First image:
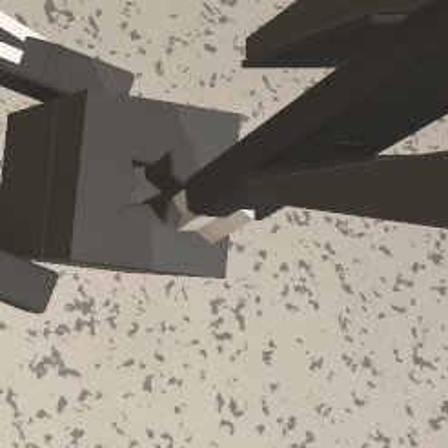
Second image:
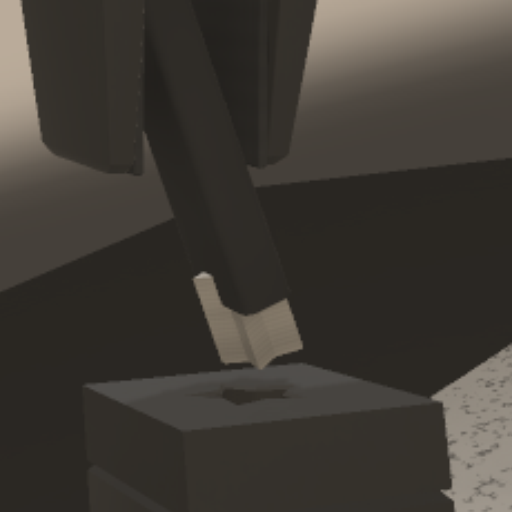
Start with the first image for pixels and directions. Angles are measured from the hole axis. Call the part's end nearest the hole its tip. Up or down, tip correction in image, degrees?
Up 21°
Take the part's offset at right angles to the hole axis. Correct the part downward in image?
No
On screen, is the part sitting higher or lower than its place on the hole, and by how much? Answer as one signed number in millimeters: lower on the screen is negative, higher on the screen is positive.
-4.9 mm
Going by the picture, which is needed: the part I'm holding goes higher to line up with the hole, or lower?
higher
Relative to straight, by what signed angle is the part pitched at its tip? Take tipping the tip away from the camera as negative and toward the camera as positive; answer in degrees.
-5°
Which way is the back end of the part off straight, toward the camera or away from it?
Toward the camera, by 5°.
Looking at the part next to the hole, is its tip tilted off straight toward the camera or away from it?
Its tip is tilted off away from the camera.
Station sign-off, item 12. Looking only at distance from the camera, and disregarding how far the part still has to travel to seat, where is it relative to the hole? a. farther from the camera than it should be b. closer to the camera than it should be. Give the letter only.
a
